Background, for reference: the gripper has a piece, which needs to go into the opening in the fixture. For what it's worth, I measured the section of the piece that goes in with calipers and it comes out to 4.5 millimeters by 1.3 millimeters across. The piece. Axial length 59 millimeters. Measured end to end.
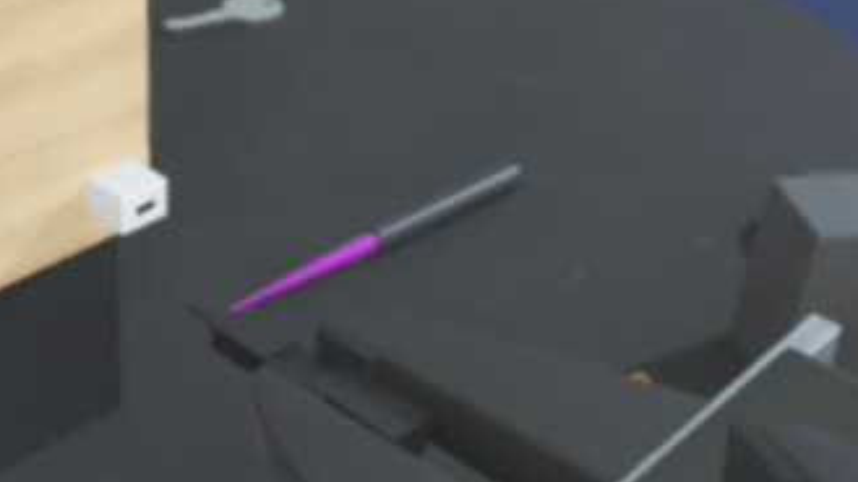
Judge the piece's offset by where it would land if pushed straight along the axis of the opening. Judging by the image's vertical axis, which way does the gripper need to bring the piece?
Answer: Up
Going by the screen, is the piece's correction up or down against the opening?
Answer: The correction is up on the screen.
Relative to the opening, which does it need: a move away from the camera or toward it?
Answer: toward
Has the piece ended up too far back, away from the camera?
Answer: Yes
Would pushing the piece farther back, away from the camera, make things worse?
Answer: Yes
